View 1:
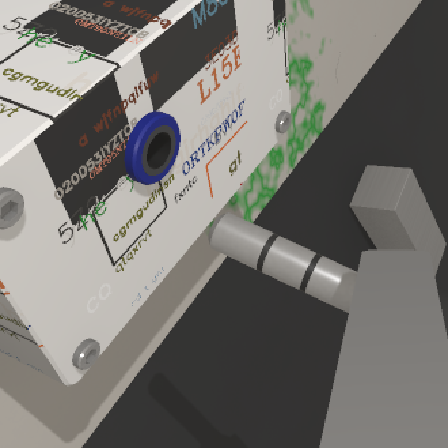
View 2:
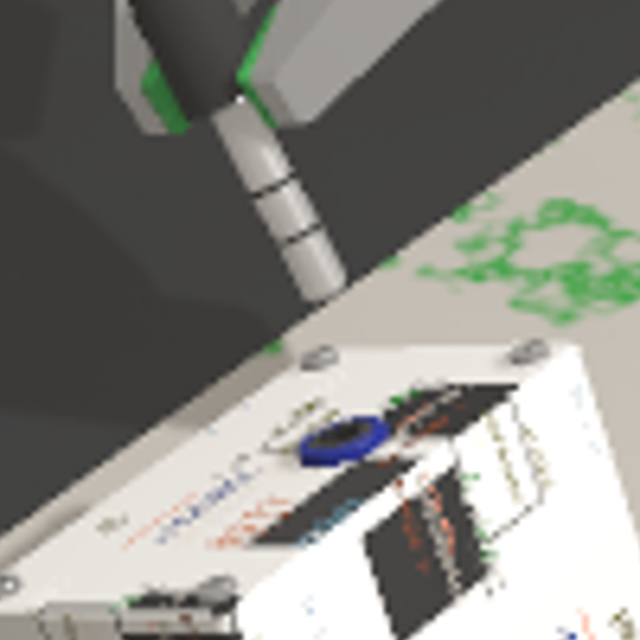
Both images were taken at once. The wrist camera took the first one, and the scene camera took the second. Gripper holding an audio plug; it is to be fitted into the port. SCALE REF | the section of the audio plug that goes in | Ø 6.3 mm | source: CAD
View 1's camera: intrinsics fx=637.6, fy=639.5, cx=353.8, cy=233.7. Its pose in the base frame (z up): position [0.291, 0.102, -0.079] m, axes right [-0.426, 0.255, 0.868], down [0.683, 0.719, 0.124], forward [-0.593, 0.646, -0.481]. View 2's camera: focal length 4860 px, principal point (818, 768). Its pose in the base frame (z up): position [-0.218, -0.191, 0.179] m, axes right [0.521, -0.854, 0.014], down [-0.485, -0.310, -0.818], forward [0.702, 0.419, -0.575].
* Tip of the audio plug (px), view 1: (215, 228)
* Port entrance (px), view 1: (159, 150)
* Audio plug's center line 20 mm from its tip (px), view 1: (328, 281)
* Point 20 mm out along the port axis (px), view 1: (260, 189)
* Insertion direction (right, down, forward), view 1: [-0.90, -0.35, 0.25]
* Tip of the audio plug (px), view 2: (329, 294)
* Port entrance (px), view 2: (340, 435)
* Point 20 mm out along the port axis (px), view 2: (294, 299)
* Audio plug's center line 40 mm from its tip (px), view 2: (193, 29)
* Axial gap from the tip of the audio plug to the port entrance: 17 mm
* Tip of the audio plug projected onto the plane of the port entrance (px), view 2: (366, 406)
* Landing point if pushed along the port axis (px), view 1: (129, 192)
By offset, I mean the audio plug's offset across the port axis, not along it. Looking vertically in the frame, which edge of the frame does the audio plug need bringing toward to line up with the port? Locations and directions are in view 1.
The top edge
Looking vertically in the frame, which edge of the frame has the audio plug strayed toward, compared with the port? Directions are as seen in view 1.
The bottom edge
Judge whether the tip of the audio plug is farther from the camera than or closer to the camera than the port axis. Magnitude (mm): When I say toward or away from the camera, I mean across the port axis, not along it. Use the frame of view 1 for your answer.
Closer, 3 mm
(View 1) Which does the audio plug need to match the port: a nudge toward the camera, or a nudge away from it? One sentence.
It needs a nudge away from the camera.
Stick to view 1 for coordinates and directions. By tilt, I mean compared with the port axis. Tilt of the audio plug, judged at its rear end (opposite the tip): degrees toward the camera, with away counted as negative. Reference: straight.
-9.1°
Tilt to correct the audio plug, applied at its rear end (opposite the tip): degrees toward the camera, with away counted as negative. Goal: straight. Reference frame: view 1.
9.1°
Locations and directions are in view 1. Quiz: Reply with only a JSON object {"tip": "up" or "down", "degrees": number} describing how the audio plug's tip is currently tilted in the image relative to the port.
{"tip": "up", "degrees": 3.1}
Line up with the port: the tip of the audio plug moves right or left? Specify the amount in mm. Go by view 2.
Left, 5 mm
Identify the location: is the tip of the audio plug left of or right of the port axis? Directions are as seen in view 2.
Right
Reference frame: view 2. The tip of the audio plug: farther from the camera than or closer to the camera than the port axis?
Farther
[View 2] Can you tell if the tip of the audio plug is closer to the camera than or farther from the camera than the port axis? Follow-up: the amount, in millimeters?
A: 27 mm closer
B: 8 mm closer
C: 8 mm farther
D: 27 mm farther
C
